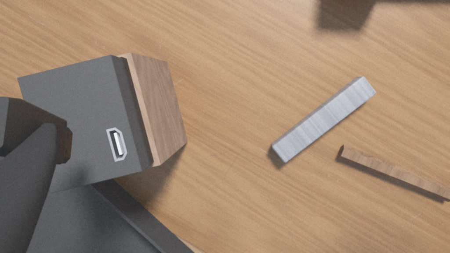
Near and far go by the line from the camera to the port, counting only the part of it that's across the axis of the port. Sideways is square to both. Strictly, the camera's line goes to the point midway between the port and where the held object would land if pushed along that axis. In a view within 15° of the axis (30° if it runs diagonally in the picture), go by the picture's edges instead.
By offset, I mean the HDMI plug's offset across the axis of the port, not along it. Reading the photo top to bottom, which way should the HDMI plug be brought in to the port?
Toward the bottom
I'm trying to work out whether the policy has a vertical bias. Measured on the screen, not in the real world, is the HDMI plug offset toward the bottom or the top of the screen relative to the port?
Top
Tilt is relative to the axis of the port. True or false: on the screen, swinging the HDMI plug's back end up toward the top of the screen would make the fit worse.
True
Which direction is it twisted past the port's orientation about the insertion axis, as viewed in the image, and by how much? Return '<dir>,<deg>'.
clockwise,14
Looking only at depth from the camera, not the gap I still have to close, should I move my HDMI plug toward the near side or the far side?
Toward the near side.
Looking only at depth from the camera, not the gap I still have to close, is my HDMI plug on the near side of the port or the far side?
It's on the far side.
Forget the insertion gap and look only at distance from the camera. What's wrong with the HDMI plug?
Too far from the camera.
